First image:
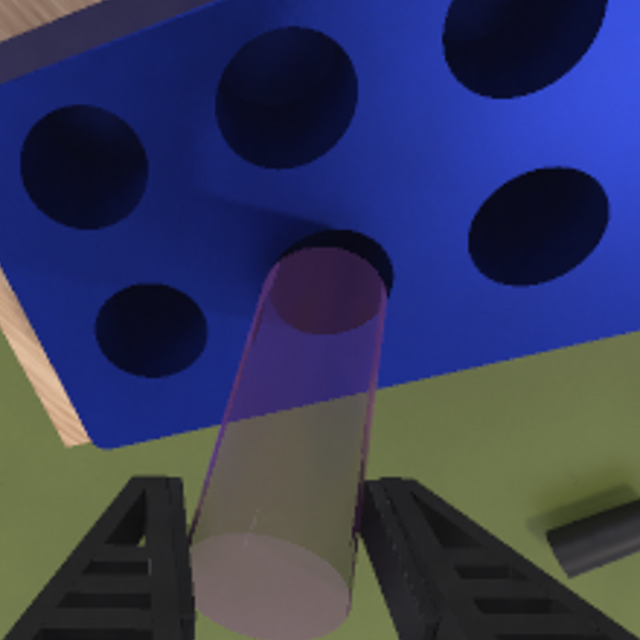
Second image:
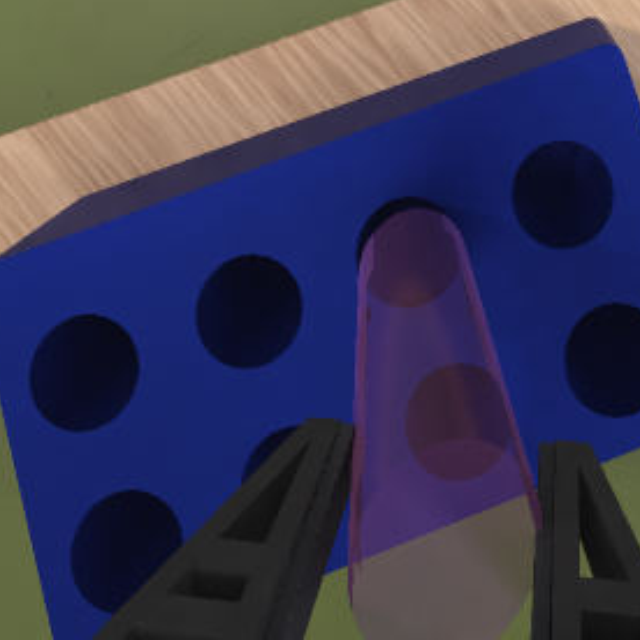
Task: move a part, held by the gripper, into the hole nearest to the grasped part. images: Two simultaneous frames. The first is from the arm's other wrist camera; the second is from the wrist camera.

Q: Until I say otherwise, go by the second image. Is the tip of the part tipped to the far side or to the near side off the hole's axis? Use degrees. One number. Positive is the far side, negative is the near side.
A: 6
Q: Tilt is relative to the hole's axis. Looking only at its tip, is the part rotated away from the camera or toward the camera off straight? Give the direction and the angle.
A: Away from the camera, 6°
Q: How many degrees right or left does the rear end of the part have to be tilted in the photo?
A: 10° left.
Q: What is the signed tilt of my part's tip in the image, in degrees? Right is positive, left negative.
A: -10°
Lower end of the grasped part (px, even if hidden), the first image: (323, 297)
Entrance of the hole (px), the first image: (330, 284)
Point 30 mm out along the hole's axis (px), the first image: (350, 383)
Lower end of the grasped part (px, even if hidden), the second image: (413, 263)
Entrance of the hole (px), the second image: (408, 251)
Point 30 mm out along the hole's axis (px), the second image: (381, 347)
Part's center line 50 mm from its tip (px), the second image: (435, 442)
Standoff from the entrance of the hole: 4.5 mm
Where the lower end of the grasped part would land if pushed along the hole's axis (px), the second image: (416, 251)
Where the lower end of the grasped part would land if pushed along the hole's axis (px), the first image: (321, 284)
